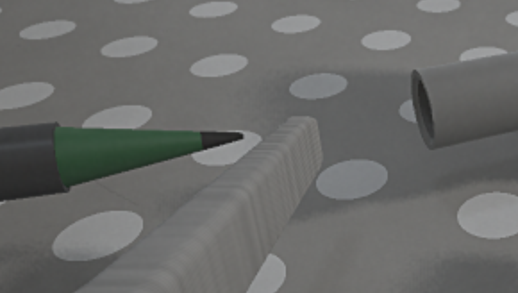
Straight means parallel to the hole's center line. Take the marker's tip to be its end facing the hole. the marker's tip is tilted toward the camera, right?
no

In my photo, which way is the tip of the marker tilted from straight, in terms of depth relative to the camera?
Away from the camera

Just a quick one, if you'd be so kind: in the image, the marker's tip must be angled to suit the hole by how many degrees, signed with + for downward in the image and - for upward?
-5°

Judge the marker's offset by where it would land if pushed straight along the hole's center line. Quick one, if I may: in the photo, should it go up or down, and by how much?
Down, 2.2 mm

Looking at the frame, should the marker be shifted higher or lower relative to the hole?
Lower

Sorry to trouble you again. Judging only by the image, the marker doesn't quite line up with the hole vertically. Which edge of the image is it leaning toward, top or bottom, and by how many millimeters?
Top, 2.2 mm
